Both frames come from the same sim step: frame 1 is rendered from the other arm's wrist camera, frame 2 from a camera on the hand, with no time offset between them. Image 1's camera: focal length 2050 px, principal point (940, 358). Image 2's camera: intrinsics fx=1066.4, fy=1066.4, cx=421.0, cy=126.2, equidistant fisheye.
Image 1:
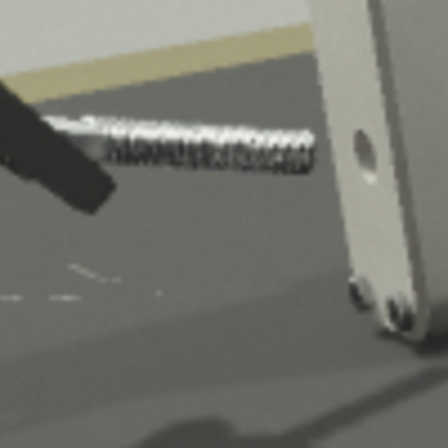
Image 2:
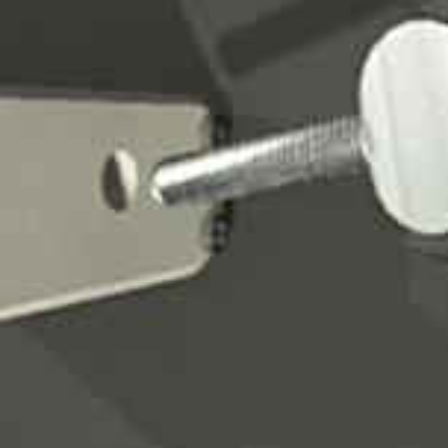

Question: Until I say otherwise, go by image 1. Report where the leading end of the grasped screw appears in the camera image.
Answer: (305, 154)

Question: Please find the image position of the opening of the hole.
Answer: (365, 155)

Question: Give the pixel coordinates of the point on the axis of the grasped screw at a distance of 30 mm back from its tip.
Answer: (92, 139)

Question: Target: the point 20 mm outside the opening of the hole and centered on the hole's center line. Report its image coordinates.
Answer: (224, 185)

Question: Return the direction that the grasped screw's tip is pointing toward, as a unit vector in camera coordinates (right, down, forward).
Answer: [0.66, -0.02, 0.76]

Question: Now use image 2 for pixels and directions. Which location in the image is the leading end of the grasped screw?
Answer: (169, 183)

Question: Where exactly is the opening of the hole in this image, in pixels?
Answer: (119, 181)

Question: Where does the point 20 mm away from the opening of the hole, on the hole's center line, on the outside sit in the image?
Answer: (266, 185)

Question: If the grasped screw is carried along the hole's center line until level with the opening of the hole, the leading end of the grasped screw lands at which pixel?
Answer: (110, 181)

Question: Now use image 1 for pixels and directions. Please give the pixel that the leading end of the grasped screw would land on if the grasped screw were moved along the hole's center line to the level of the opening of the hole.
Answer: (363, 142)

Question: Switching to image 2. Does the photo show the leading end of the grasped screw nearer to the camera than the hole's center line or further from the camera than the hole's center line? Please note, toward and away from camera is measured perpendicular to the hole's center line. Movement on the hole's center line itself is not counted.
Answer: Nearer

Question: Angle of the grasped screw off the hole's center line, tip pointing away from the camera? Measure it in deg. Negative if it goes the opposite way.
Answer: 17

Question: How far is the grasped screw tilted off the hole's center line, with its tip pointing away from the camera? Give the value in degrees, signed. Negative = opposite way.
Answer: 17

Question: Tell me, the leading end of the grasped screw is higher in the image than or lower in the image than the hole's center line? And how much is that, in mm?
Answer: Lower, 0.1 mm

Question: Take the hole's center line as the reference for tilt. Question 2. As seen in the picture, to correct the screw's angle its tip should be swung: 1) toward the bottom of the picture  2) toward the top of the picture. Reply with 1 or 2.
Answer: 2

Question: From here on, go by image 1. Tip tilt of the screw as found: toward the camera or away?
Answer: As found, the tip is tilted 14° away from the camera.

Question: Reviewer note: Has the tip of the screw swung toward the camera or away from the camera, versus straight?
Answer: The tip has swung 14° away from the camera.
